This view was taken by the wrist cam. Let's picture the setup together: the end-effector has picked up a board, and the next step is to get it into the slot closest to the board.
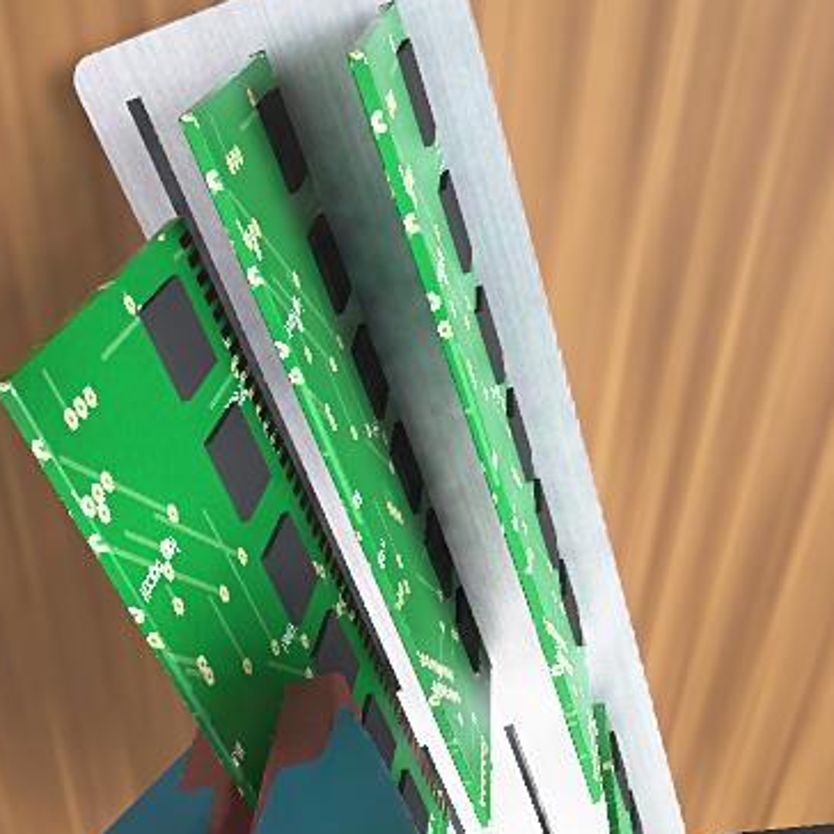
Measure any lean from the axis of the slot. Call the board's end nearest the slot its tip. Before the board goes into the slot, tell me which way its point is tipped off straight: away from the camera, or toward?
Toward

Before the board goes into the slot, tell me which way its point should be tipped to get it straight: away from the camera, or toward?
Away

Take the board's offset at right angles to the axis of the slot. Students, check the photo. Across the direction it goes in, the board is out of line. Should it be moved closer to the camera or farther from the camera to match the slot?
Closer

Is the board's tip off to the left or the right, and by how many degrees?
The right, 4°

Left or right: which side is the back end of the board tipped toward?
Left

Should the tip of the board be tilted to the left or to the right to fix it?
The tip should be tilted to the left.

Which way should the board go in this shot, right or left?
It should go left.
